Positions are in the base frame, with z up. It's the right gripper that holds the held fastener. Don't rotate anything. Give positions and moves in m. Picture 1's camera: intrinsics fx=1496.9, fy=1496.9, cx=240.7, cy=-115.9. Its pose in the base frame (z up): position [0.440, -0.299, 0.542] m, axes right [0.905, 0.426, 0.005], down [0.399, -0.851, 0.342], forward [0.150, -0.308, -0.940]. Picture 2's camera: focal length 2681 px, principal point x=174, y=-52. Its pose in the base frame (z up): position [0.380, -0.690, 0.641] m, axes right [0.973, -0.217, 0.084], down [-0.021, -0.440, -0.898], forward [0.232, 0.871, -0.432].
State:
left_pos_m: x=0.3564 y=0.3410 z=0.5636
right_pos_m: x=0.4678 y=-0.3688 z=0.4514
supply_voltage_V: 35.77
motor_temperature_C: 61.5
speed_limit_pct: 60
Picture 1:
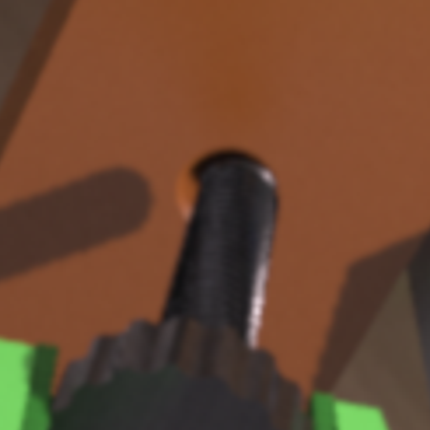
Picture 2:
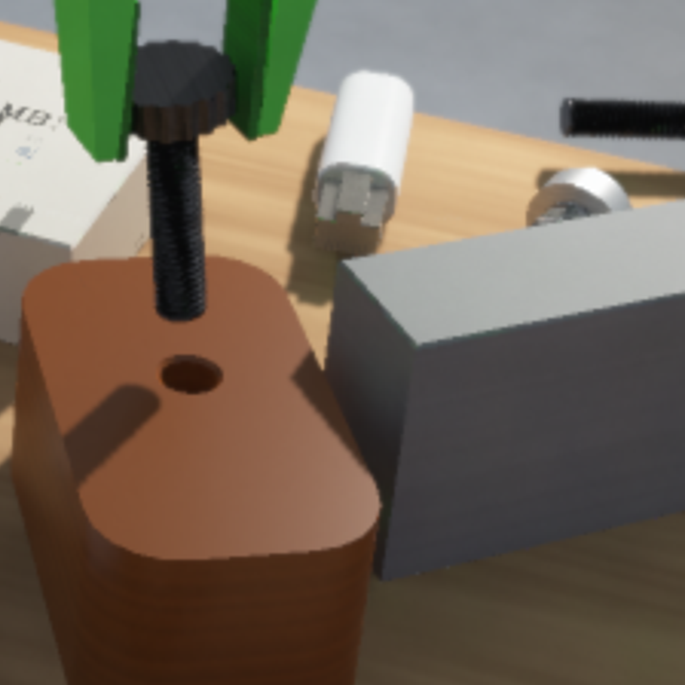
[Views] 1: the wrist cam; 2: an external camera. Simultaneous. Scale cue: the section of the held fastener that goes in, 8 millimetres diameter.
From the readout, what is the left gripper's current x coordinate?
0.3564 m
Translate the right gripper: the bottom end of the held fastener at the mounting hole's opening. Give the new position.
x=0.4688 y=-0.3735 z=0.4429
